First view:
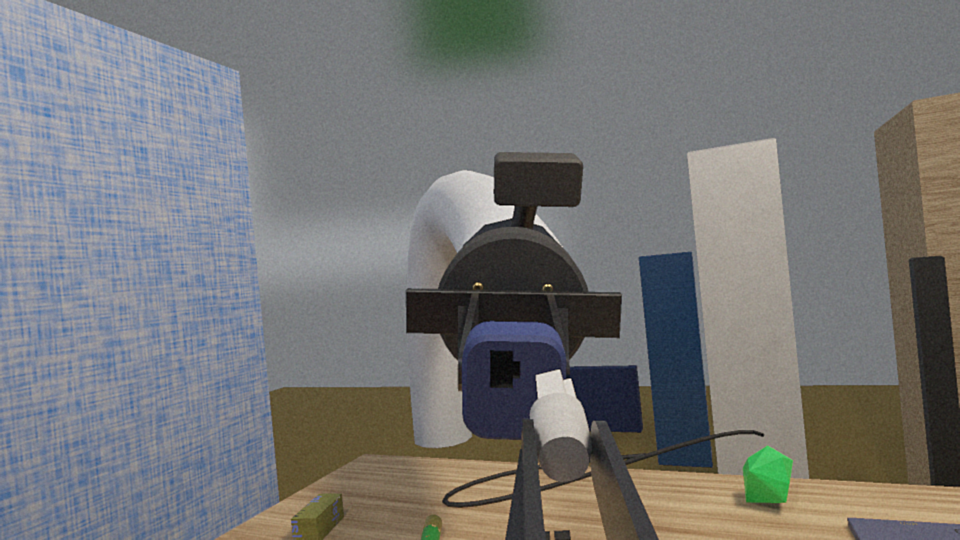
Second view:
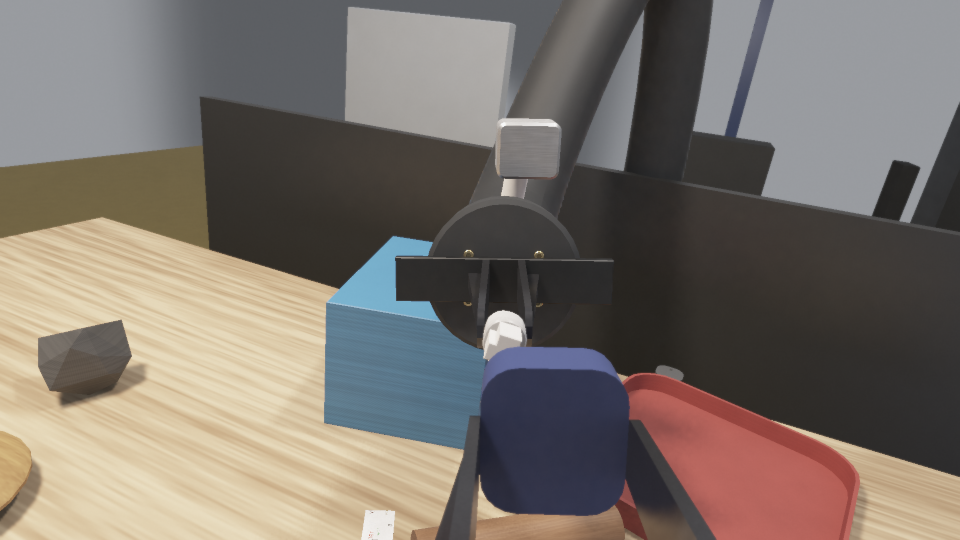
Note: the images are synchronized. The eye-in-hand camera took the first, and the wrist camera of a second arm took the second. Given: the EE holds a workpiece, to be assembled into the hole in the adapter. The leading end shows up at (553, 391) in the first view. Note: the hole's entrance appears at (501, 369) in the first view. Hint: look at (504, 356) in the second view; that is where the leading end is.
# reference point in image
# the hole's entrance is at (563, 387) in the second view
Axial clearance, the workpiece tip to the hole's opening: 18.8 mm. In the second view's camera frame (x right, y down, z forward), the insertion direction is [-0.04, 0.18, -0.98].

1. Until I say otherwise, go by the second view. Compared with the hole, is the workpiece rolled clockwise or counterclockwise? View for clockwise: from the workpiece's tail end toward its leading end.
Counterclockwise
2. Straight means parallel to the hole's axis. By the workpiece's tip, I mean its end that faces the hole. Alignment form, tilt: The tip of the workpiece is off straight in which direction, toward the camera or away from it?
The tip is off straight by 2° toward the camera.
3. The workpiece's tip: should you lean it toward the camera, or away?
away
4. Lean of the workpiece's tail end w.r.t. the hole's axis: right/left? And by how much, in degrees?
0°
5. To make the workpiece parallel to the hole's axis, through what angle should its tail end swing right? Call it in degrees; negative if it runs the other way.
0
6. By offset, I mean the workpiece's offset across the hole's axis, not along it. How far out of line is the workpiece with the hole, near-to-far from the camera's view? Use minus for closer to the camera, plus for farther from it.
-3 mm
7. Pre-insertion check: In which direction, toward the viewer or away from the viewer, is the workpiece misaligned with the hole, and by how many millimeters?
Toward the viewer, 3 mm
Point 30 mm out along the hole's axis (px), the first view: (499, 410)
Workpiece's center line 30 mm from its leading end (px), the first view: (562, 449)
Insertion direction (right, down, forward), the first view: [0.05, -0.18, 0.98]
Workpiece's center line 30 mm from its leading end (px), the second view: (504, 329)
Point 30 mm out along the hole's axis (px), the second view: (552, 348)
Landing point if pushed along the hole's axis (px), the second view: (505, 381)
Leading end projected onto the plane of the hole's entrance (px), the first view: (548, 367)
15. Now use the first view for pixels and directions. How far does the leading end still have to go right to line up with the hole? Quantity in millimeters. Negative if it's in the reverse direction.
-15
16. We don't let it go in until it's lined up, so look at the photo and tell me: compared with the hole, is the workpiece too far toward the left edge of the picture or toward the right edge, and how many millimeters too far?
Toward the right edge, 15 mm
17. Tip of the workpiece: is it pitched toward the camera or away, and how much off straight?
Toward, 2°
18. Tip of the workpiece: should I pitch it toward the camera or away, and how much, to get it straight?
Away, 2°
